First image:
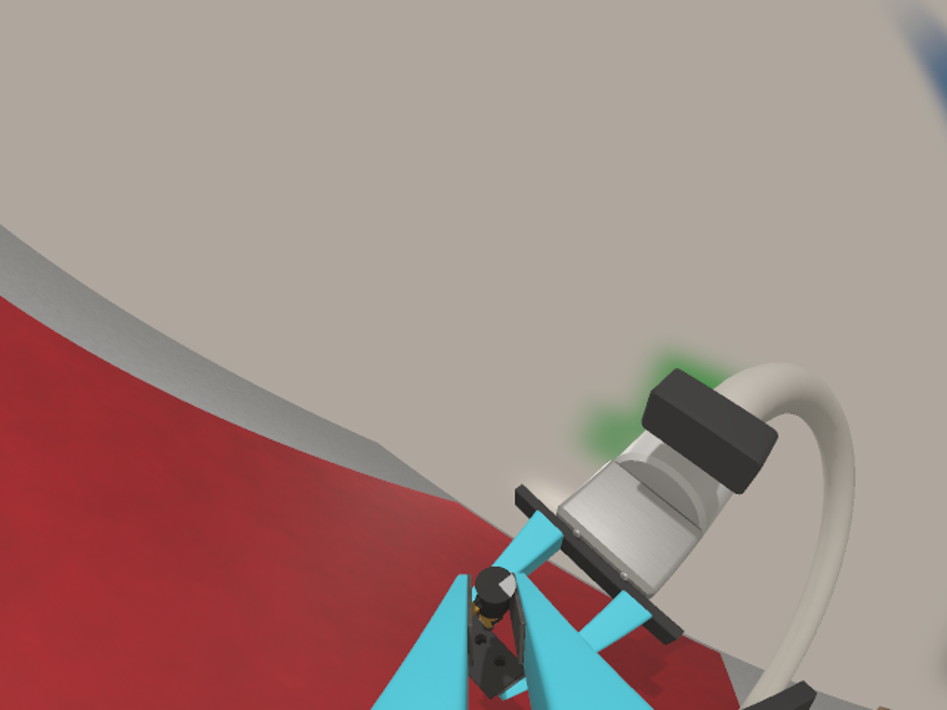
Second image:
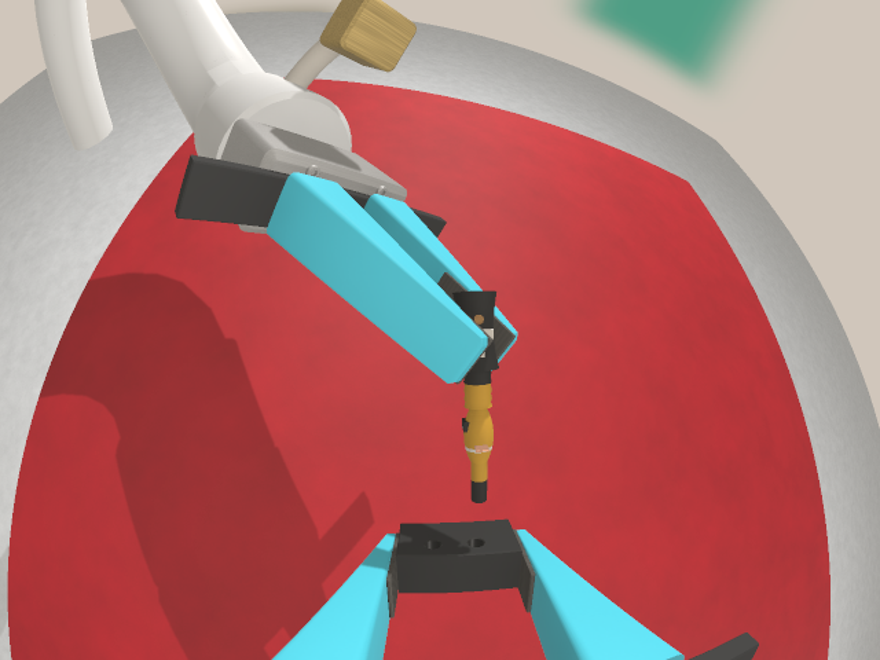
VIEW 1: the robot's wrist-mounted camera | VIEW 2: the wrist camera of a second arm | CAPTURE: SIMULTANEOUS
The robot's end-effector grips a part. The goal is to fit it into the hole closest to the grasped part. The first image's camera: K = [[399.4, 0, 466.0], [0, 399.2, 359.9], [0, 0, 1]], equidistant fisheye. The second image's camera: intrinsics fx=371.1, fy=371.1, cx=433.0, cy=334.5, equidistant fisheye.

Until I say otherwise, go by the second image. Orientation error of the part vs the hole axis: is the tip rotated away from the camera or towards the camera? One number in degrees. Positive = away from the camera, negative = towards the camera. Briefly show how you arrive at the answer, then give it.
If it were straight, the part would be seen about 64° from end-on
It's seen about 62° from end-on
Its rear end leans 64 - 62 = 2° towards the camera, so its tip points away from the camera
So: +2
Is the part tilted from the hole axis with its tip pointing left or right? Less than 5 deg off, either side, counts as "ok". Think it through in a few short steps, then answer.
Tip at [479, 499]
50 mm back along its center line: [476, 330]
If it were straight, that would be at [479, 329]
The difference has a component of 3.7 px left
At about 3.68 px/mm, that's 3.7 / 3.68 = 1.0 mm
Its rear end leans asin(1.0 / 50) = 1° that way, so its tip points right
So: ok
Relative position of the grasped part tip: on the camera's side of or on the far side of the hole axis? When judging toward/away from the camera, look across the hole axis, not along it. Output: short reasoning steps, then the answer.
Tip at [479, 499], hole at [476, 542]
Gap along the axis ≈ 18.5 mm
Pushed straight in, it lands at [477, 550]
Its miss has a component of 7.8 px towards the camera
Scale that way ≈ 1.64 px/mm
Offset = 7.8 / 1.64 = 4.8 mm
So: camera's side
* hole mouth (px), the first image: [480, 639]
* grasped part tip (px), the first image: [488, 626]
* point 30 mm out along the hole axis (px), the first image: [478, 627]
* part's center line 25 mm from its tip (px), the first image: [490, 612]
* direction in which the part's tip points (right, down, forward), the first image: [0.01, 0.77, 0.64]
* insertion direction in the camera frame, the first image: [0.06, 0.77, 0.64]
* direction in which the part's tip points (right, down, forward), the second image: [0.04, 1.00, 0.05]
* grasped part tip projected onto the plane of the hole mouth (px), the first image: [489, 633]
